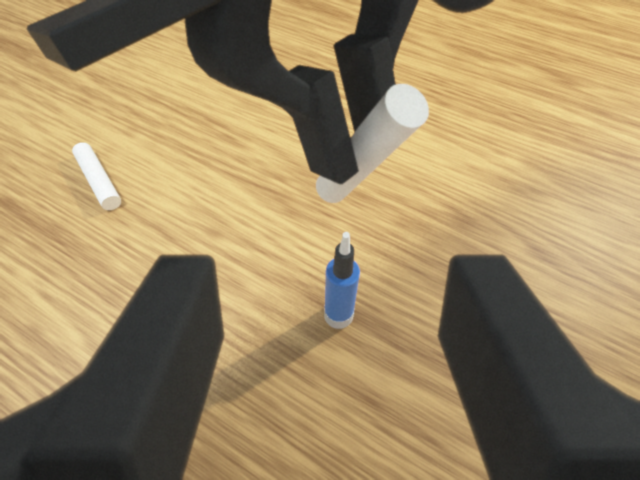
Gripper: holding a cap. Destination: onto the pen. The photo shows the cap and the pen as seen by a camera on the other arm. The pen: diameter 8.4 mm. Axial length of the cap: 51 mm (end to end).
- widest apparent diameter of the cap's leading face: 33 px
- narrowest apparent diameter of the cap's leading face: 29 px

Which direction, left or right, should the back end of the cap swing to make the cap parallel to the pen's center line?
left

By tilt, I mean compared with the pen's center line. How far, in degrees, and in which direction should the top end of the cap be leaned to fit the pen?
19.3° to the left

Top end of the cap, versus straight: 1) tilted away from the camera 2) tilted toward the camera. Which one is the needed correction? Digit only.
1

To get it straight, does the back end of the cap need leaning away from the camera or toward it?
Away from the camera
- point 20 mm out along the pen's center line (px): [349, 200]
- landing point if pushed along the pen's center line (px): [330, 221]
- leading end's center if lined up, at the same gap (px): [349, 201]
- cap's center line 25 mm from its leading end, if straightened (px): [333, 131]
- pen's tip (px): [346, 234]

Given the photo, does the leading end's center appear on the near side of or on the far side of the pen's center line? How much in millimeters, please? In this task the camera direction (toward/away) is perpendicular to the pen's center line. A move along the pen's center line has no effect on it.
far side, 5.4 mm

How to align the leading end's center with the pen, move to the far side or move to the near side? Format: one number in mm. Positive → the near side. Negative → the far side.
+5.4
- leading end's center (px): [331, 187]
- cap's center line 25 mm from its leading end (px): [361, 155]
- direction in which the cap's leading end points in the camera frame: [-0.31, 0.25, 0.92]
